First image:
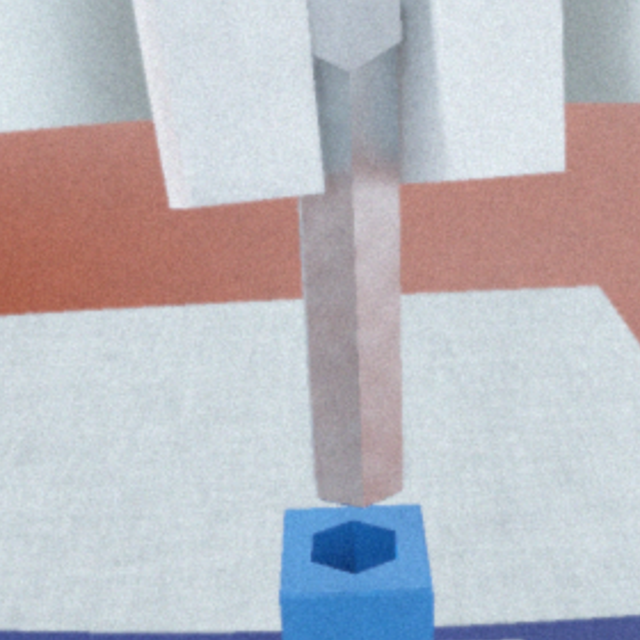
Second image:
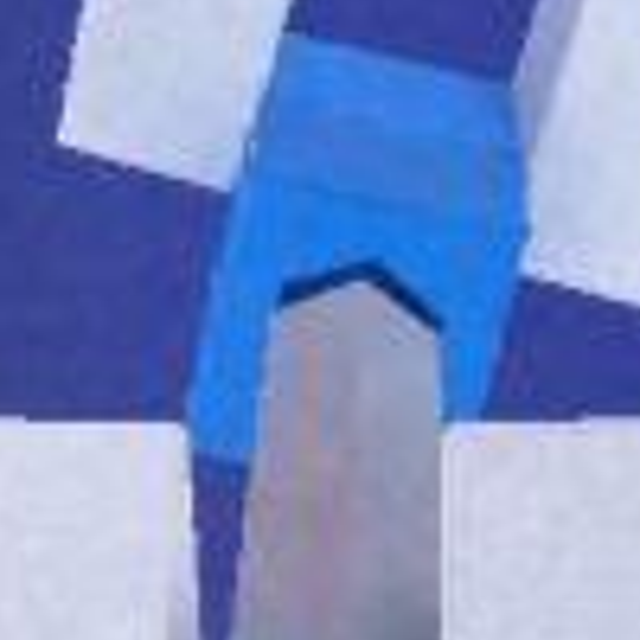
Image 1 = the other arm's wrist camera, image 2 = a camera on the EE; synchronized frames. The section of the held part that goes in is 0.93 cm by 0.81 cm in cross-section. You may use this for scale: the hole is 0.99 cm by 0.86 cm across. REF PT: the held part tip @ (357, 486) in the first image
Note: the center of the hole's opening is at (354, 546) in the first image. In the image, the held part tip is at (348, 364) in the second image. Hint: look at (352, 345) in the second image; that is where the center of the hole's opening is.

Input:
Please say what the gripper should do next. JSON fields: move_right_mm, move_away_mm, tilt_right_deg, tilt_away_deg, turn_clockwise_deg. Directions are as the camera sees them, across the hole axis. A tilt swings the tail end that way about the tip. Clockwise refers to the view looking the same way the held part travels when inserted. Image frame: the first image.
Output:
{"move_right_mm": -0.6, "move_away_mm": 2.3, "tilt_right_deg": 0, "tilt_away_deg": 0, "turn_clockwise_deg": 5}

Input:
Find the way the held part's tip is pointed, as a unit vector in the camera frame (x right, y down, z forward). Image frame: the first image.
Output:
[0.02, 0.91, 0.41]

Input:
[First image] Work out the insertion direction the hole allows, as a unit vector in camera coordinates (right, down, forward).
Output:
[0.02, 0.91, 0.41]

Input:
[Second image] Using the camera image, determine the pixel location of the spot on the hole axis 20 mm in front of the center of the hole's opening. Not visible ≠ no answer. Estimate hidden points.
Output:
(343, 509)

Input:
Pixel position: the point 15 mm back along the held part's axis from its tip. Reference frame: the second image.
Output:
(341, 493)

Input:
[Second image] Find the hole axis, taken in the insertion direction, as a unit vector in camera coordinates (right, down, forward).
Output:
[0.01, -0.18, 0.98]

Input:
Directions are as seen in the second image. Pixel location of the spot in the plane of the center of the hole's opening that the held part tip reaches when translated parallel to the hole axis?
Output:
(352, 303)

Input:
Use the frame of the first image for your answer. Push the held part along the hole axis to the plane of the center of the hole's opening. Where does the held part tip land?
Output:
(360, 558)

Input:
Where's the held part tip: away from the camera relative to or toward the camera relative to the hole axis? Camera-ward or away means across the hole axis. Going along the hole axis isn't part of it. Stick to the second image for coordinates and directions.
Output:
toward

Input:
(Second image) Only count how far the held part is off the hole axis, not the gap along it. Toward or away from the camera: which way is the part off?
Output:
Toward the camera
